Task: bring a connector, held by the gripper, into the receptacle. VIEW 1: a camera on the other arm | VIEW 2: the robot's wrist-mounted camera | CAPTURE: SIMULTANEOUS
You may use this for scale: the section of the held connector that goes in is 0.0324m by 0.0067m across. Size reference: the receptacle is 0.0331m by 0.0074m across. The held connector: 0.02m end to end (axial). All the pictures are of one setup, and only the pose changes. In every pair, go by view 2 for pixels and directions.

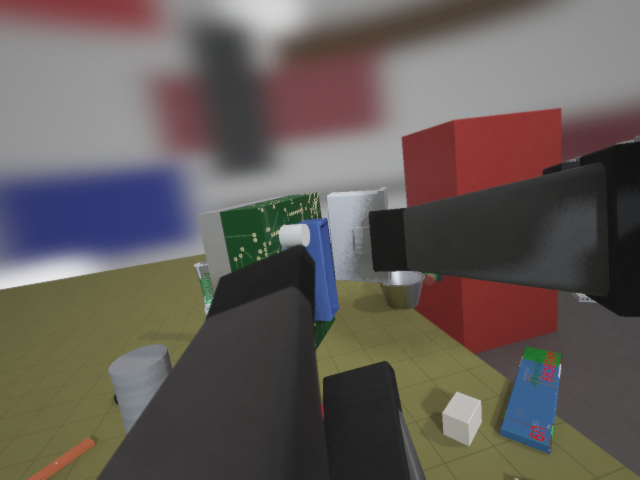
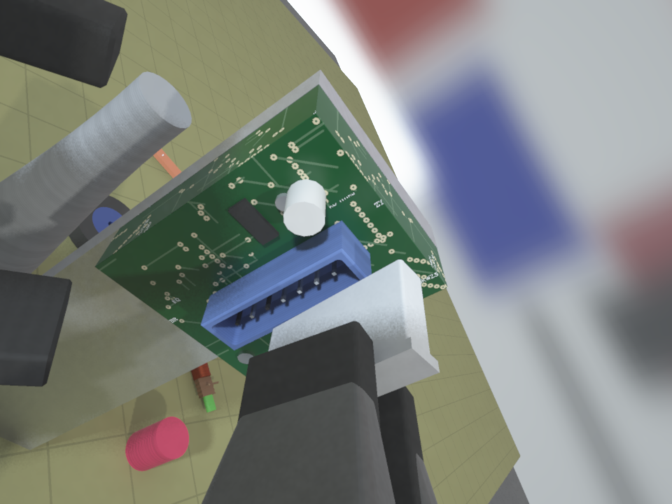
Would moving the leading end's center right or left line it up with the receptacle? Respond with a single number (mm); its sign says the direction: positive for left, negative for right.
11.7
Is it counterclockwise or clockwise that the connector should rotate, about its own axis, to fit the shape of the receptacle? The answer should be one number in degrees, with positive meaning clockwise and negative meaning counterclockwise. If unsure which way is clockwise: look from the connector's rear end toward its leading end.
5
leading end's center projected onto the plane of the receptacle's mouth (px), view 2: [341, 301]

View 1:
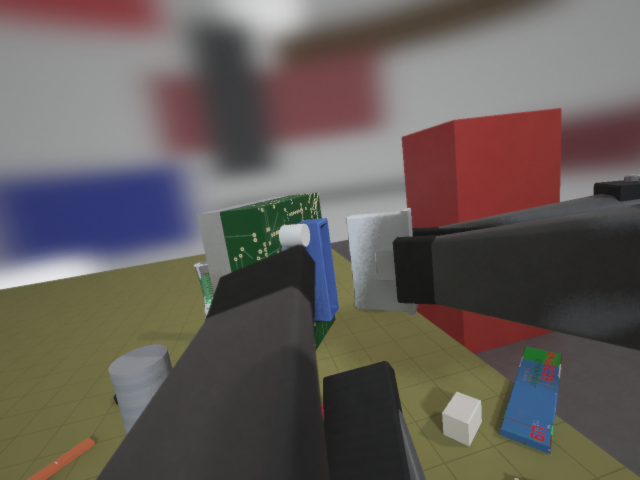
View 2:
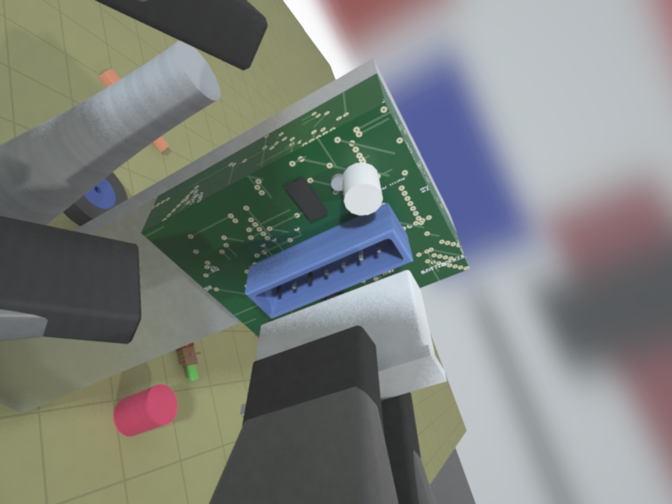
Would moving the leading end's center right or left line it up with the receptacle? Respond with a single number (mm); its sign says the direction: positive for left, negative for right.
2.1
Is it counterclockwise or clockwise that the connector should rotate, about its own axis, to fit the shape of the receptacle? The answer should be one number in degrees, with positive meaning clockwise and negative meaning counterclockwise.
-2
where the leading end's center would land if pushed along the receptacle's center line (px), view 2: [336, 275]

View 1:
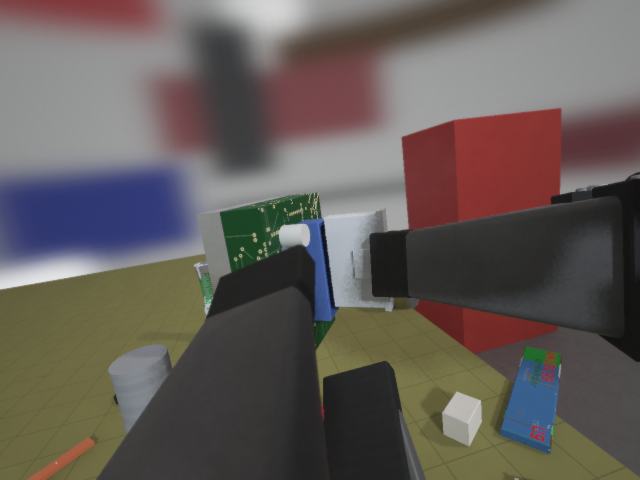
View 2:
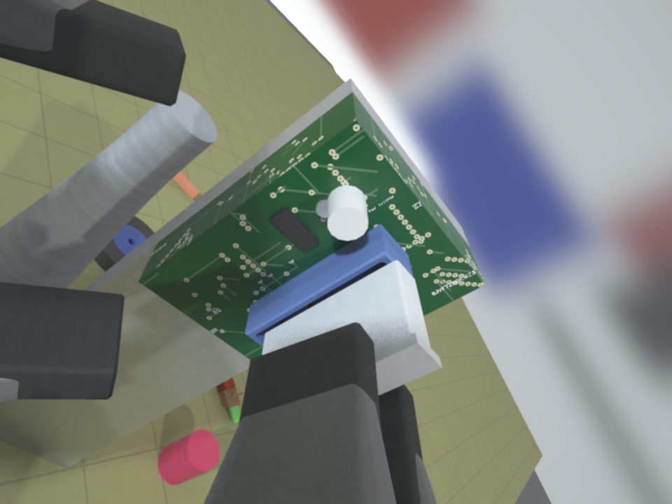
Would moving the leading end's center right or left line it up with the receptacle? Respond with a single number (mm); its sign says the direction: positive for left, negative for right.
2.1
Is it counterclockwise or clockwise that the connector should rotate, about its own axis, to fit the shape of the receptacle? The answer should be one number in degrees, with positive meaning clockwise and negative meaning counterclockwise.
-1
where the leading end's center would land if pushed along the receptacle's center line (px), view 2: [336, 302]

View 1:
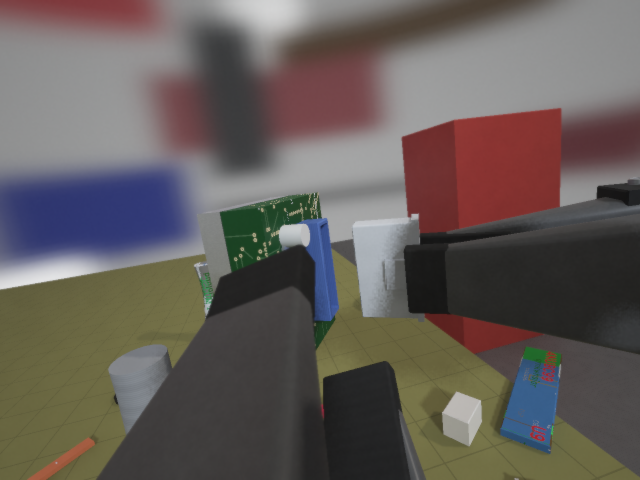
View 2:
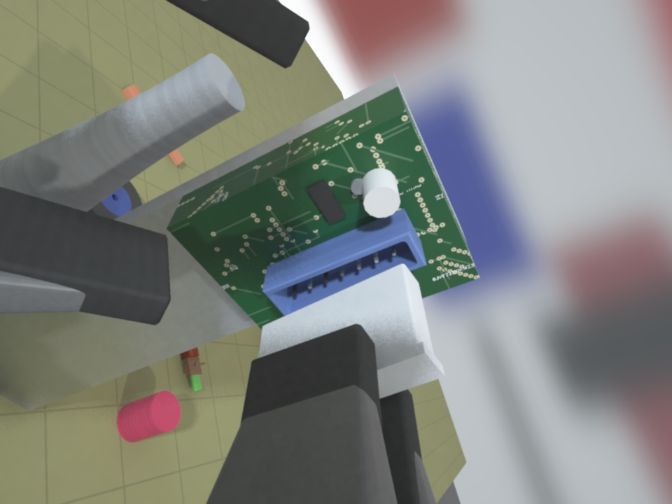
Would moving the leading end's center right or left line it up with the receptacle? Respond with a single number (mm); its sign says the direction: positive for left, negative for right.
-1.2
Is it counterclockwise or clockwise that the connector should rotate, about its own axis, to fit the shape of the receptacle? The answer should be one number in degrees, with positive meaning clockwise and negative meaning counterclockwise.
5
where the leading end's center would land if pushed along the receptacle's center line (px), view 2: [336, 265]

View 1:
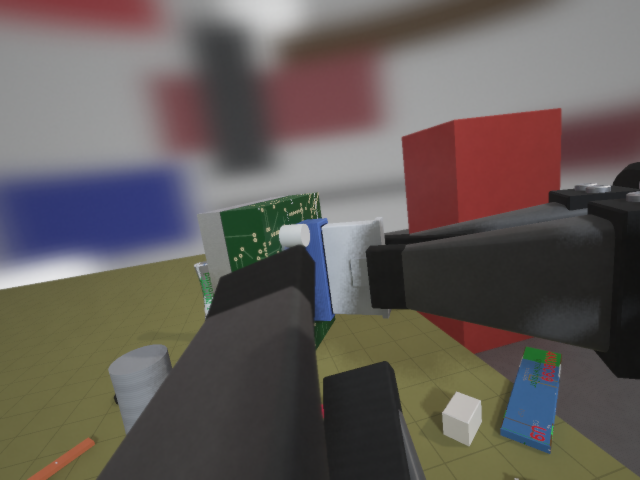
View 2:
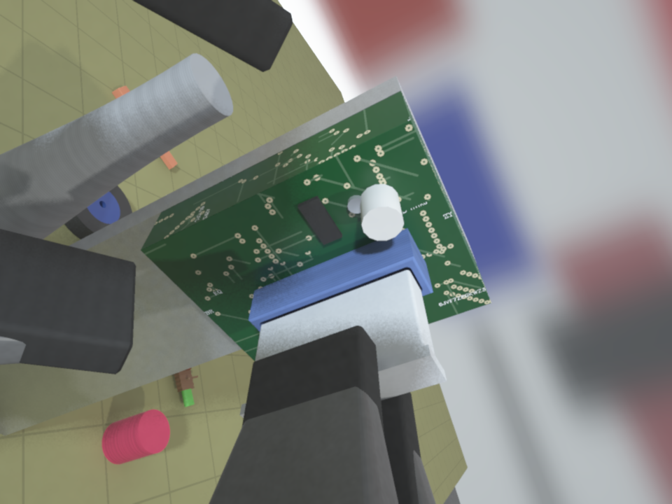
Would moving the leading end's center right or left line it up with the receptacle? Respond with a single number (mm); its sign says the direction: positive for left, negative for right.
0.0
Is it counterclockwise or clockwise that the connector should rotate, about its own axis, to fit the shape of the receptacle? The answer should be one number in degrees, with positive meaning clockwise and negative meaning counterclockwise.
0
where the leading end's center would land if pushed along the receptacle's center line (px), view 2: [338, 308]
